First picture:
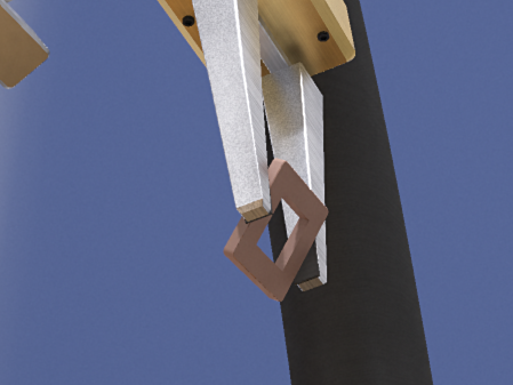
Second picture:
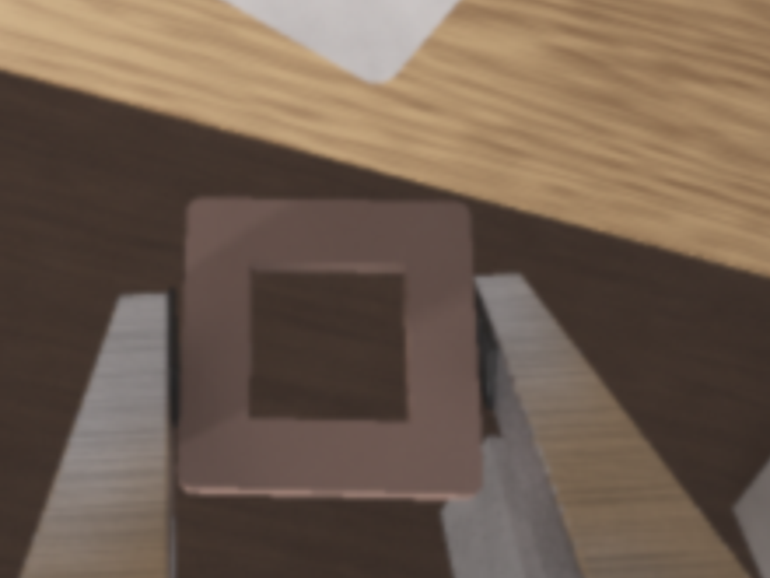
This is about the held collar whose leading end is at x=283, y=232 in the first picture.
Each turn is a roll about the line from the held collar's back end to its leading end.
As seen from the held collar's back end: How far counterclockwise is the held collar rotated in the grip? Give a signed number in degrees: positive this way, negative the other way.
-5

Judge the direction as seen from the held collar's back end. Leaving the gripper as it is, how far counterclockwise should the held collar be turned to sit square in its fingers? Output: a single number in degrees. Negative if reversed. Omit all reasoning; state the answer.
+5

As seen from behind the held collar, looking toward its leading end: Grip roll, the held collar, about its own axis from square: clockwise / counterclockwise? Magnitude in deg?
Clockwise, 5 degrees

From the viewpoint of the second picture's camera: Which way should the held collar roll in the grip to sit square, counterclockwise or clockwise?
Counterclockwise
